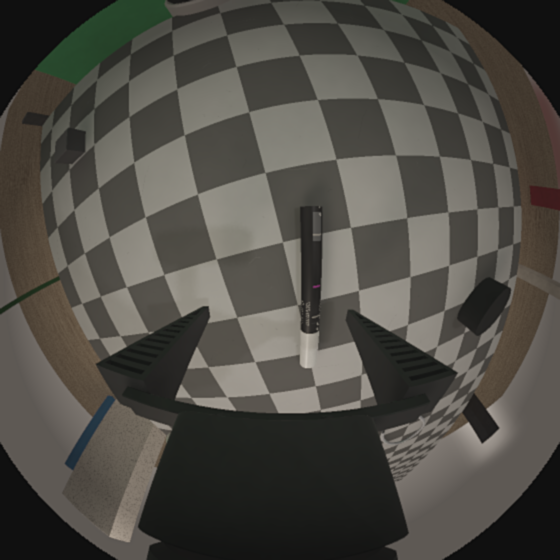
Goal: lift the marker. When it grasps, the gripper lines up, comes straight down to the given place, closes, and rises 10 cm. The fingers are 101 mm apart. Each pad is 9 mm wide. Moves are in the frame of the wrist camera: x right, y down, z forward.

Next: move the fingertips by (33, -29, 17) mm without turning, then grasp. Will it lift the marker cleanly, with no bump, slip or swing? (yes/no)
yes

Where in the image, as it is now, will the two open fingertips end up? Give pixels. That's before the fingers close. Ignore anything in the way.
(255, 273) and (376, 276)

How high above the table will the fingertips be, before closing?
2 mm
